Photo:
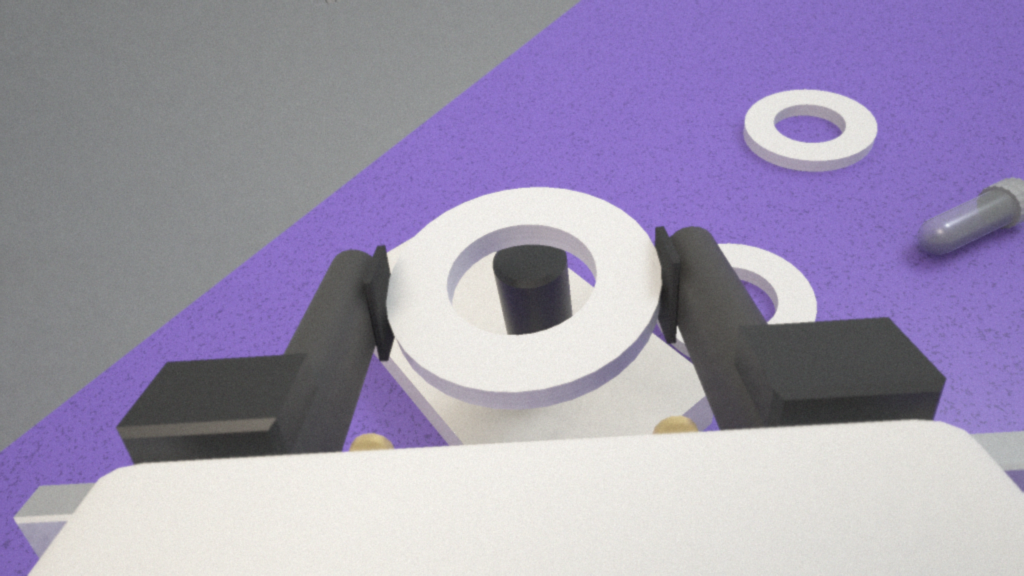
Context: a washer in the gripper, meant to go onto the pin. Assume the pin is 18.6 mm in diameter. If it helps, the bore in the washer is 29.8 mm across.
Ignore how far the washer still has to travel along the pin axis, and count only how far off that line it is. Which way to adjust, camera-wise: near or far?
Far.

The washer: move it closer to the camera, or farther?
Farther
